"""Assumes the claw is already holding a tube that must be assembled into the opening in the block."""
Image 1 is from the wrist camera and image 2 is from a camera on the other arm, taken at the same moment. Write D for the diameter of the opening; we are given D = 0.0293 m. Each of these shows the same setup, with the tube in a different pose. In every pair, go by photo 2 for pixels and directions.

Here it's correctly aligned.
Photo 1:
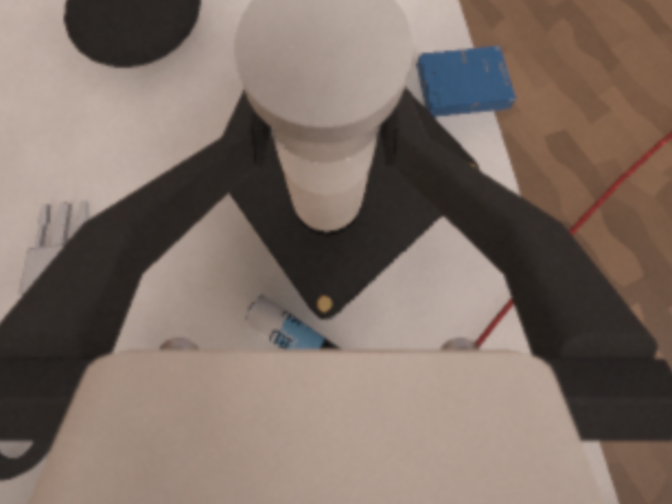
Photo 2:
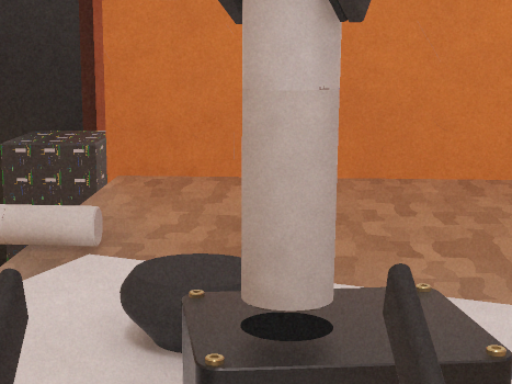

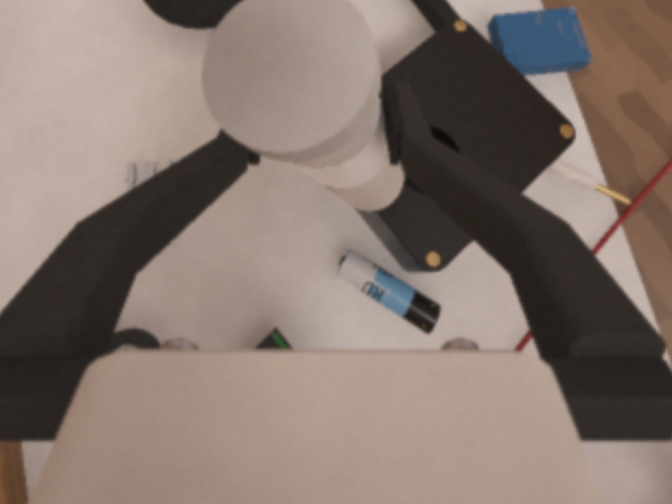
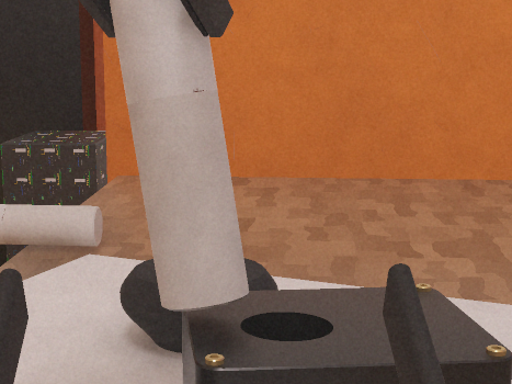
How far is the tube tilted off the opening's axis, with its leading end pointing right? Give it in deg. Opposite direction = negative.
9.2
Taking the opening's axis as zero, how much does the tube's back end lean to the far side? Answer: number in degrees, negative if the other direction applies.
5.4
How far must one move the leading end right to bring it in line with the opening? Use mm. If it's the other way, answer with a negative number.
25.8
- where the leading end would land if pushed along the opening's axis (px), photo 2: [205, 318]

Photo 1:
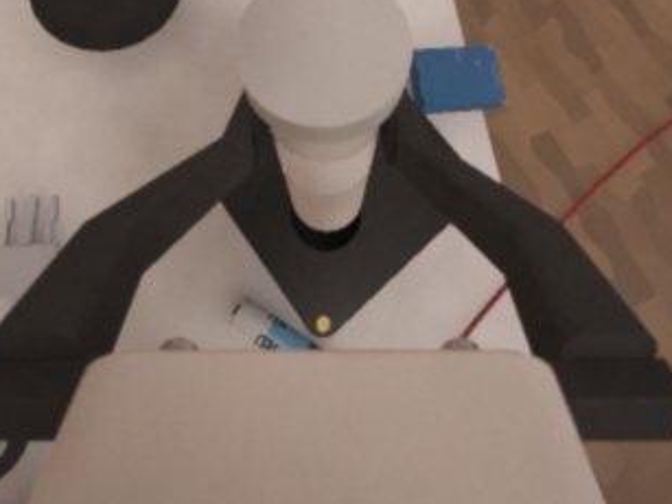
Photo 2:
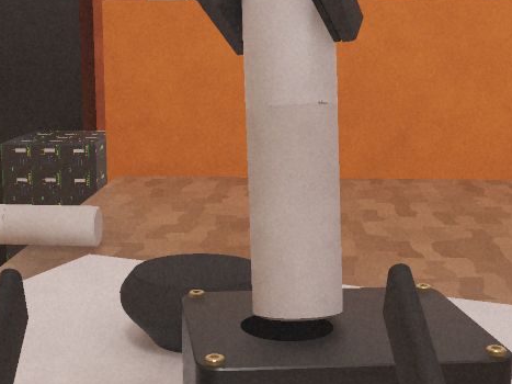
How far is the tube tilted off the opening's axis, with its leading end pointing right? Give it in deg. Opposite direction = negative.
2.8
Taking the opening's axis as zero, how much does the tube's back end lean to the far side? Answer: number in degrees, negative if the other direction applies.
8.2
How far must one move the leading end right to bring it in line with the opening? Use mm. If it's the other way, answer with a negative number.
-3.4
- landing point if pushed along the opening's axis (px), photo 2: [297, 320]

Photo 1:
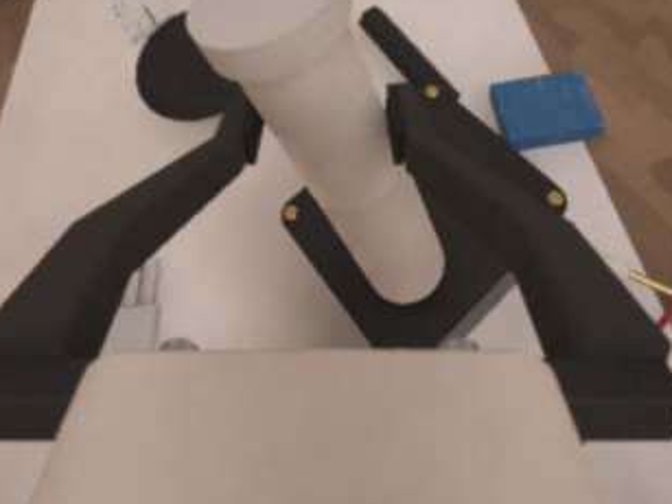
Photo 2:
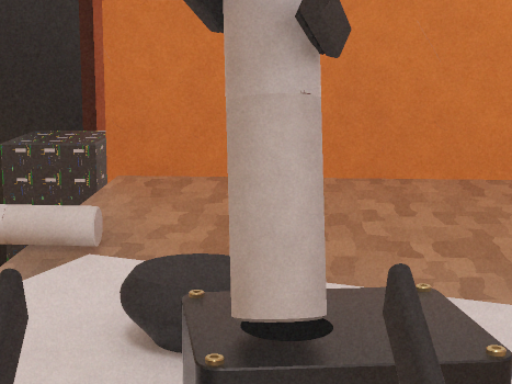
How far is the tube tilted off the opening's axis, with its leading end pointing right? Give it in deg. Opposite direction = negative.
2.4
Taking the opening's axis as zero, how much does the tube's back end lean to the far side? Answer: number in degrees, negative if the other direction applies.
13.1
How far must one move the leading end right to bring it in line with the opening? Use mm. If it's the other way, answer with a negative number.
2.4
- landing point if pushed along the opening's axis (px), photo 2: [278, 337]

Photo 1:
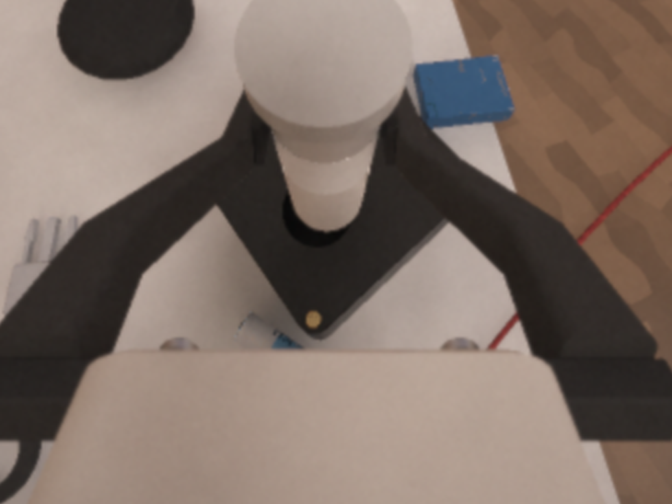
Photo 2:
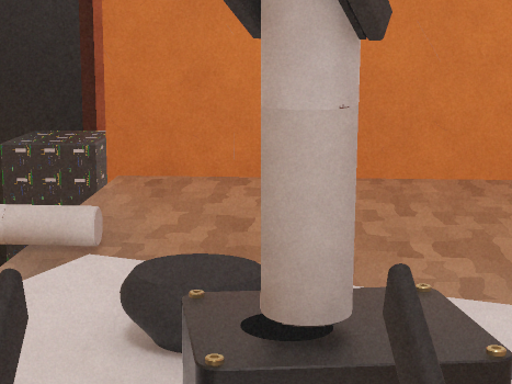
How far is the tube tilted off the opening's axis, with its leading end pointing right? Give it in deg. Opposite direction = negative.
0.4
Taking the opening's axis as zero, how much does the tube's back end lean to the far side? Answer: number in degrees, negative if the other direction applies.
-2.7
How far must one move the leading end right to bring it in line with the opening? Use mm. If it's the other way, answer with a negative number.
-6.0
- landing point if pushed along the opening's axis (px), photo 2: [305, 323]
